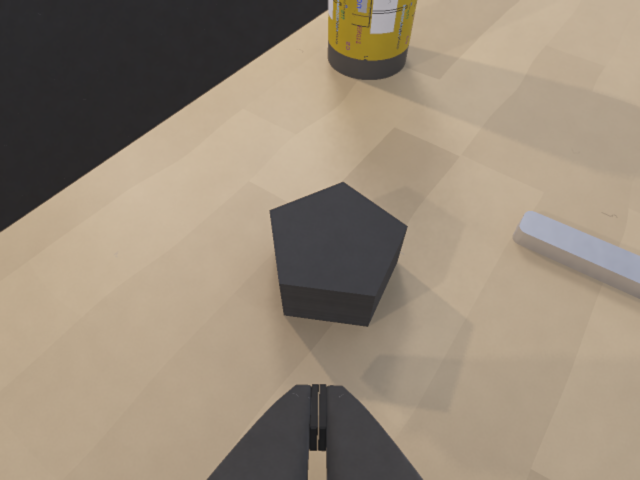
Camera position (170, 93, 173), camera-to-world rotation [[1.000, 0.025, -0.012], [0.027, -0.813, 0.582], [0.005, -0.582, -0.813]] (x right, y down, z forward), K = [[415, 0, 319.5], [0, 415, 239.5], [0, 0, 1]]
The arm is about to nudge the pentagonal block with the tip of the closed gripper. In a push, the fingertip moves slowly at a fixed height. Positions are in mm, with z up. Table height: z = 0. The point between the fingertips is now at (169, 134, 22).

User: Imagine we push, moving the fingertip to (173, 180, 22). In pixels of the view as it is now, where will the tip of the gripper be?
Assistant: (330, 280)

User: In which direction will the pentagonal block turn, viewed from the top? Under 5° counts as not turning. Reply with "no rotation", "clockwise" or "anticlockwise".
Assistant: no rotation

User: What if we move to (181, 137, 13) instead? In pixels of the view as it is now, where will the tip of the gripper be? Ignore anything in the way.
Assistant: (351, 392)

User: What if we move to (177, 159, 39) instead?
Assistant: (343, 308)
